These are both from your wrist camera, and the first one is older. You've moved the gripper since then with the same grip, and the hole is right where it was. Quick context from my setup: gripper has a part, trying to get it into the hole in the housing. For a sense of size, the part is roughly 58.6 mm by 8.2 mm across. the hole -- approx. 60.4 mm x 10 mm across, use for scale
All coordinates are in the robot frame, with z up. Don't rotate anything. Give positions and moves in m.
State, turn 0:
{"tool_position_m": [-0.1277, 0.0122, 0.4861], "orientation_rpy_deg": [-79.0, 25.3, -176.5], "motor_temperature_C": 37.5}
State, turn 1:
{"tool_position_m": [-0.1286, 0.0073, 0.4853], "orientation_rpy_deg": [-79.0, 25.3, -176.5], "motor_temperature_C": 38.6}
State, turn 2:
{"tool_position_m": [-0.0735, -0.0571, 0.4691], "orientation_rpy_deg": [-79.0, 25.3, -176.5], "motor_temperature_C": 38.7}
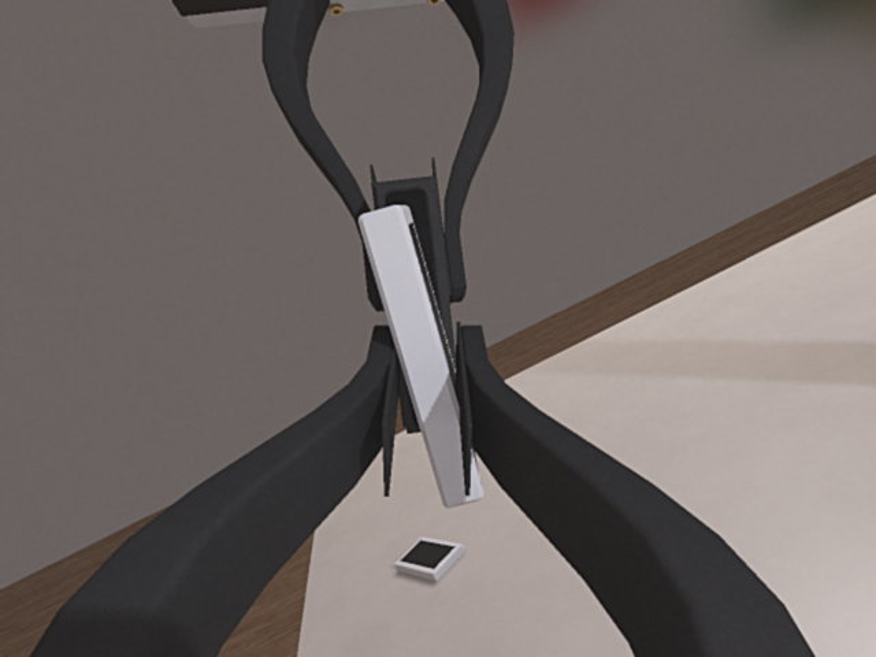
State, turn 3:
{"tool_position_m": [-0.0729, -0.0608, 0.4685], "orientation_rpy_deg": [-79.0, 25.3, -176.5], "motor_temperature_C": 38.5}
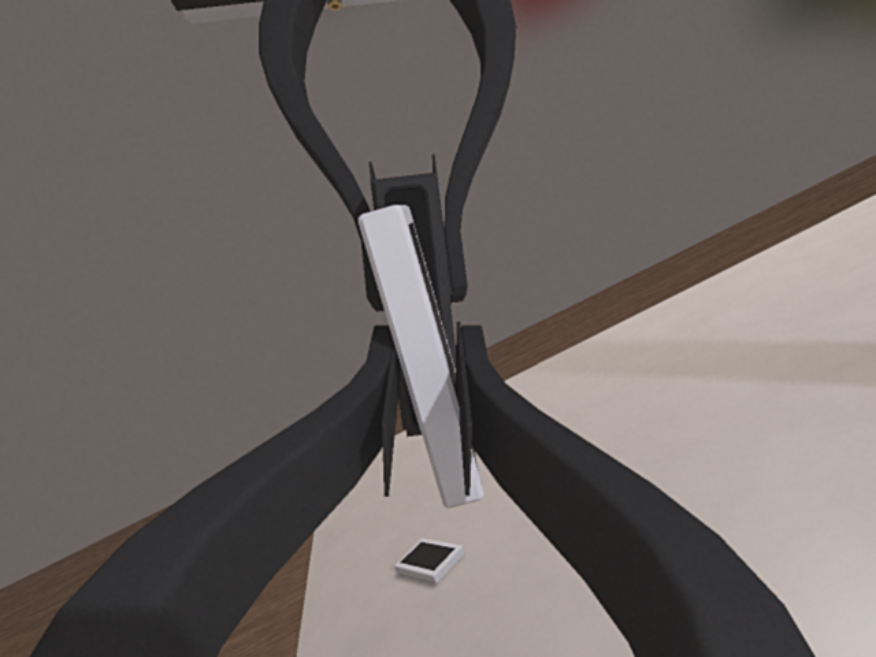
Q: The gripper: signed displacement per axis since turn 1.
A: [0.0557, -0.0681, -0.0168]
